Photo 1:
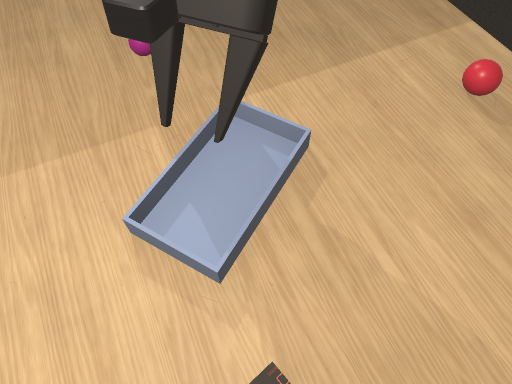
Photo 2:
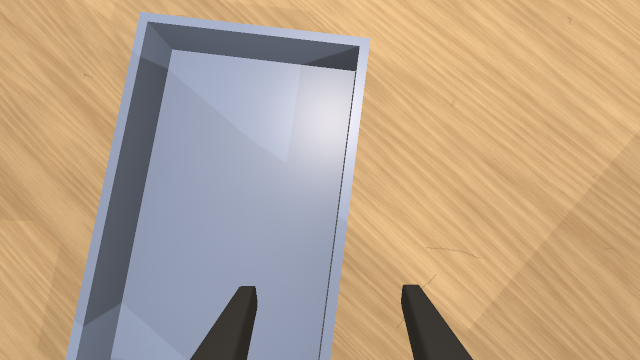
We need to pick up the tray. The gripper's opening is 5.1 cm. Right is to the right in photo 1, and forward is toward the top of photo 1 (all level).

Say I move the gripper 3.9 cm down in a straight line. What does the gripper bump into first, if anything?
The tray
